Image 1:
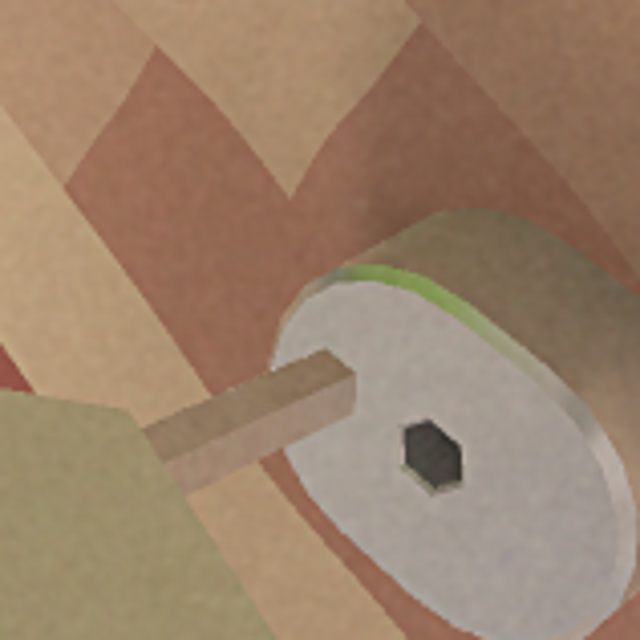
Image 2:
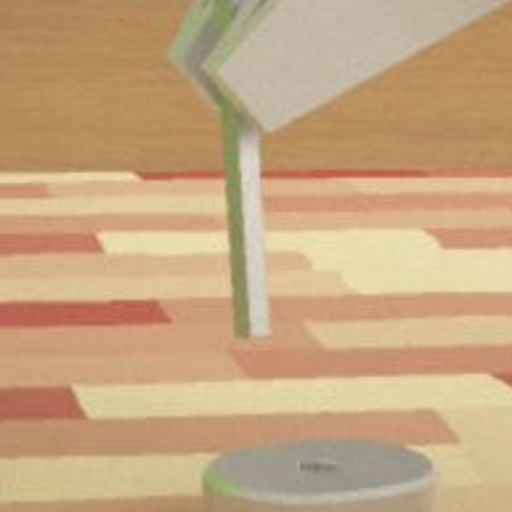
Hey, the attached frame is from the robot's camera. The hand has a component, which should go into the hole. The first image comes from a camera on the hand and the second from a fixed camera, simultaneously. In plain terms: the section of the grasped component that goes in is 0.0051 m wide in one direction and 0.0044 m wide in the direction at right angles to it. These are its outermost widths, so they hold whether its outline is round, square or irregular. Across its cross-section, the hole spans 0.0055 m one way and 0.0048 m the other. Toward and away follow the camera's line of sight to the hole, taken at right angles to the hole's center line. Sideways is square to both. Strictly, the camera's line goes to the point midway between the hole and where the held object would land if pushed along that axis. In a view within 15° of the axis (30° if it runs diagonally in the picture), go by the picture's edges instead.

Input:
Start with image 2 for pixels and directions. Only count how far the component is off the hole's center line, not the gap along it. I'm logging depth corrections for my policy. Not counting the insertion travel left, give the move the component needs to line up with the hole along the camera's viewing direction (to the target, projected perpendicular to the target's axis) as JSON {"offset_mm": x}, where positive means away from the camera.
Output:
{"offset_mm": -9.0}
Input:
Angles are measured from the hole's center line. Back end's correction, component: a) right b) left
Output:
a
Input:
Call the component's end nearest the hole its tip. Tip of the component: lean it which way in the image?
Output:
Left
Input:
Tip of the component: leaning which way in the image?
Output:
Right
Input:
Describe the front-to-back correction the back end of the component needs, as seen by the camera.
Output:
Leaning toward the camera
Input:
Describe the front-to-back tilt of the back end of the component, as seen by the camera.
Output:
Leaning away from the camera
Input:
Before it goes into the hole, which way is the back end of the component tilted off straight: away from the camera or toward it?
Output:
The back end is tilted 10° away from the camera.
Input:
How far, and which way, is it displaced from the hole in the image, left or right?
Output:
8.7 mm left
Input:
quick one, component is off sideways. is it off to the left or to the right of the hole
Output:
to the left
